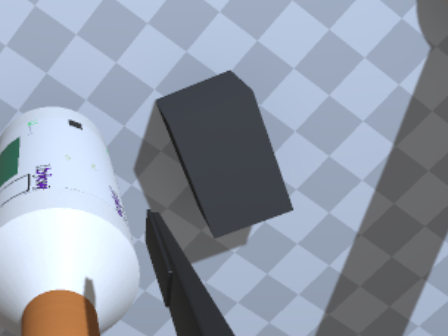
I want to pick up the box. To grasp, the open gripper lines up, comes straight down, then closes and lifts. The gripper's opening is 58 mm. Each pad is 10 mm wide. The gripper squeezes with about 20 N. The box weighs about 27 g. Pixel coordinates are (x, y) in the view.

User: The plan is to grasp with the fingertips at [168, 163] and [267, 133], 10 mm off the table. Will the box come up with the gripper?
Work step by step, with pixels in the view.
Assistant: Way in: clear.
The fingers overlap it by 22 mm from their tips.
Width at the pads: 45 mm
Once gripped, the pads press on it about 5° from head-on.
Weight: about 27 g
Center of mass: [222, 153], 0 mm horizontally from the middle of where it's gripped
The pads can hold that.
Answer: Yes
